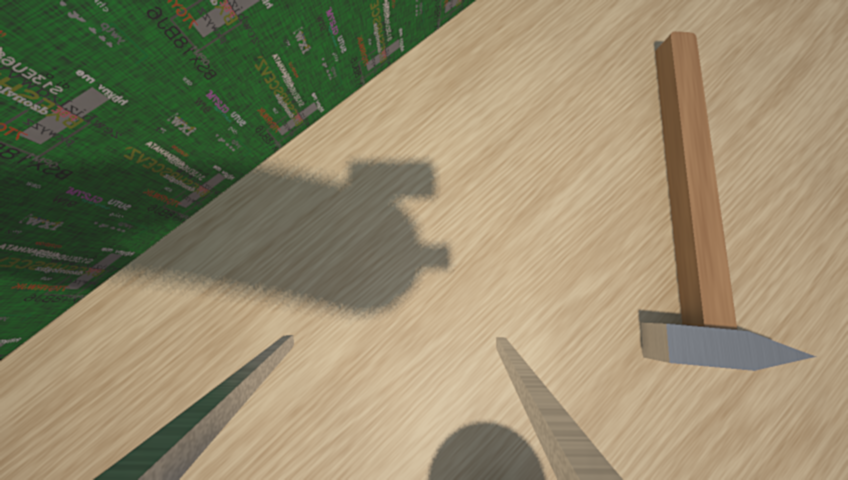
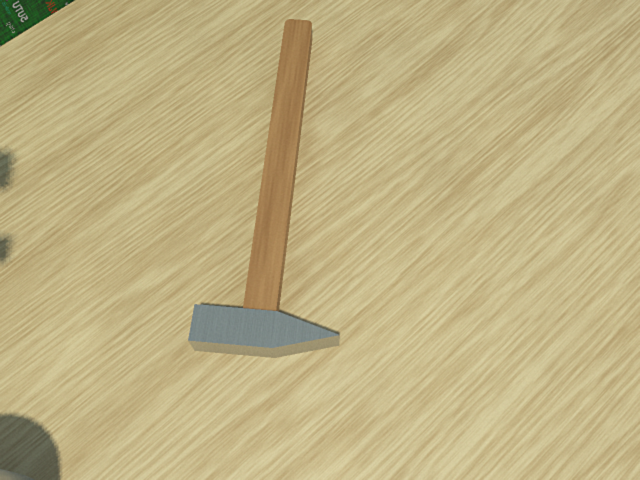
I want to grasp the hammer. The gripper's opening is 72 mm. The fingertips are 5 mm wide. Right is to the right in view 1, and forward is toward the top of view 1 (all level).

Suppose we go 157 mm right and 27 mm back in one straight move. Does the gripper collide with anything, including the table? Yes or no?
No
